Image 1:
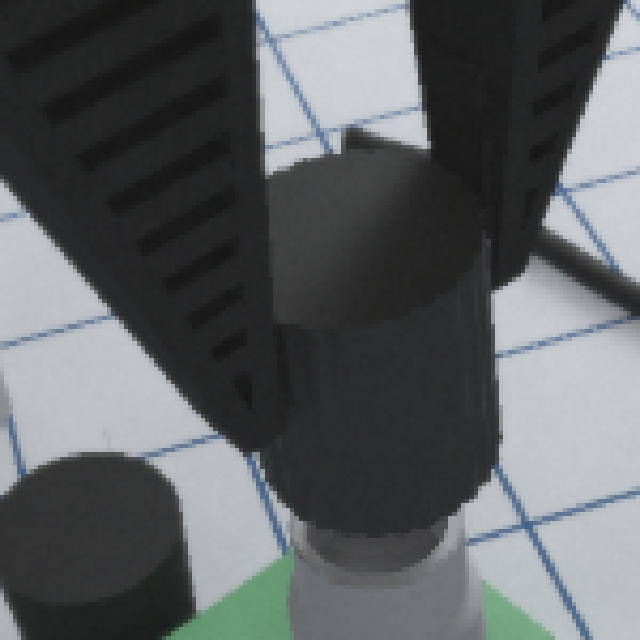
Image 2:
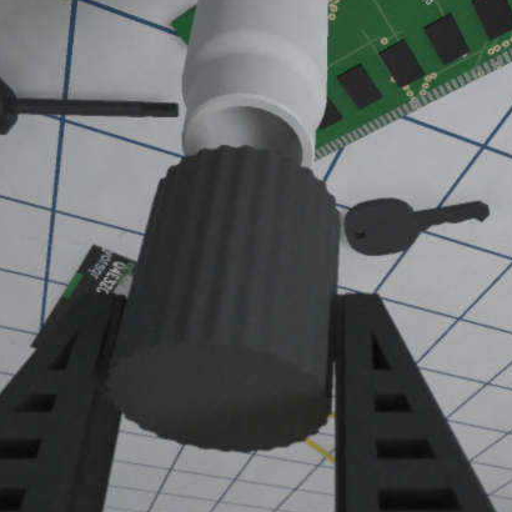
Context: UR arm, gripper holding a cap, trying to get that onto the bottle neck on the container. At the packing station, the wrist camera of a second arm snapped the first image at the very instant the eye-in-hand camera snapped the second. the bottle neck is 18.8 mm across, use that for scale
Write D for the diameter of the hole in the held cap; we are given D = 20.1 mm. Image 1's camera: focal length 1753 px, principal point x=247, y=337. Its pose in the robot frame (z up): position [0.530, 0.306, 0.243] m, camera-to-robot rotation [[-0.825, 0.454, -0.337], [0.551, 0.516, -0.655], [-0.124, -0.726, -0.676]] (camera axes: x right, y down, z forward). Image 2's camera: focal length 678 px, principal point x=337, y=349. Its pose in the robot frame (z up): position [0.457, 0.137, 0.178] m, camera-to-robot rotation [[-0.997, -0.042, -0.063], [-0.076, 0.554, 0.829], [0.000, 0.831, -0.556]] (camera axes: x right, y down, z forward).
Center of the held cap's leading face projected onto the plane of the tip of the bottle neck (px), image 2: x=254, y=158
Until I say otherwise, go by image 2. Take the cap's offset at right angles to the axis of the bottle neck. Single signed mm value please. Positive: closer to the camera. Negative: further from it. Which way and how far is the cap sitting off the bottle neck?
-1
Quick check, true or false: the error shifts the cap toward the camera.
False
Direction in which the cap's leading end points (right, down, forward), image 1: [0.15, 0.71, 0.69]
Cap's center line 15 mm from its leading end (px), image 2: x=234, y=308
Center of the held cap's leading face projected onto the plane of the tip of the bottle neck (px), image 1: x=388, y=520
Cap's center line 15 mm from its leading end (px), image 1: x=364, y=338
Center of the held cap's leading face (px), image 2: x=248, y=219
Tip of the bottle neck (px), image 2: x=248, y=152
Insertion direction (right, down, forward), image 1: [0.12, 0.73, 0.68]
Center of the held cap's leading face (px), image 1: x=379, y=442
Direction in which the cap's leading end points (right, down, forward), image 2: [0.04, -0.83, 0.56]
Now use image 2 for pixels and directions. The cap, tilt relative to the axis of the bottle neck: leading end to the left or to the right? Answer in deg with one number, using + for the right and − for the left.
2
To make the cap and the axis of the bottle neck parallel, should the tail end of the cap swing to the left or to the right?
Right
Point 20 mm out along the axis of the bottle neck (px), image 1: x=360, y=384
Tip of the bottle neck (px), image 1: x=376, y=517
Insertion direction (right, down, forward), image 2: [0.00, -0.83, 0.56]
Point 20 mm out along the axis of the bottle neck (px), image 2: x=236, y=259
